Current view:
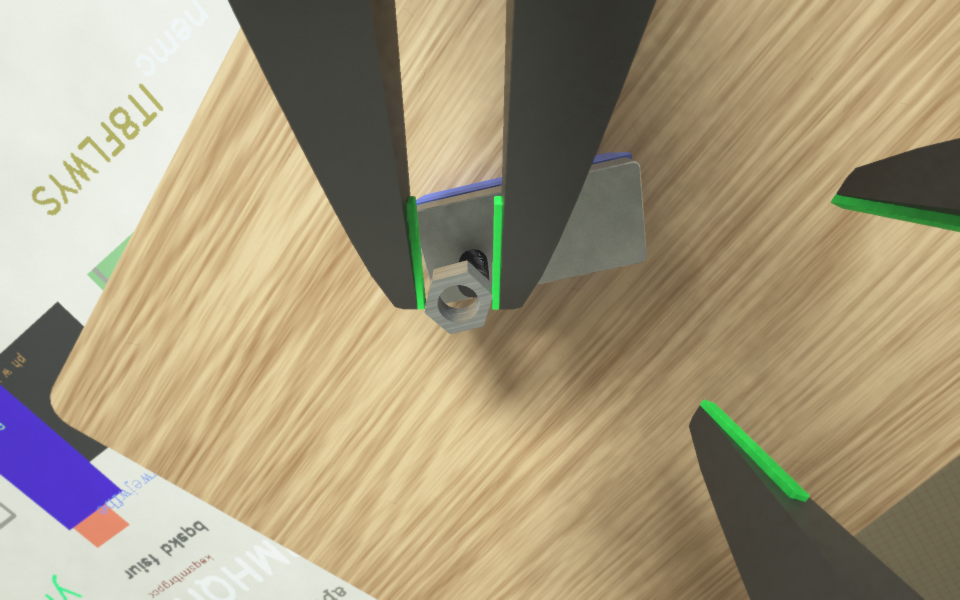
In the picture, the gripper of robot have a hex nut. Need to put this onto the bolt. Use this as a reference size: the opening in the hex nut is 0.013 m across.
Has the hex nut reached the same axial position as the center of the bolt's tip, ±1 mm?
no
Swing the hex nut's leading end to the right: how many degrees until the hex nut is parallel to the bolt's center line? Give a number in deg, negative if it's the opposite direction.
2
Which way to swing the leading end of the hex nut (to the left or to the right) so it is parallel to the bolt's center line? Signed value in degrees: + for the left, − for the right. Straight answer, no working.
-2
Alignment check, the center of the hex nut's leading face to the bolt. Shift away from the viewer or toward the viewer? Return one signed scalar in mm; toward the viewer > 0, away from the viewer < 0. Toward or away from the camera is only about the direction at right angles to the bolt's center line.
-2.6
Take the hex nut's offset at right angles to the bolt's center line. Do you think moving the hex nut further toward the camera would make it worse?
Yes
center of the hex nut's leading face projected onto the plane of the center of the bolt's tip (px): [459, 276]
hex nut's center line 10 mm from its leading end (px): [458, 303]
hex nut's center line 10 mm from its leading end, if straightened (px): [457, 303]
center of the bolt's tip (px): [473, 283]
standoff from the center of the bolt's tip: 13.0 mm
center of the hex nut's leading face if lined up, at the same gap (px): [472, 298]
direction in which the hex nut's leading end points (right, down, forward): [-0.04, -0.43, 0.90]
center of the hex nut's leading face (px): [458, 290]
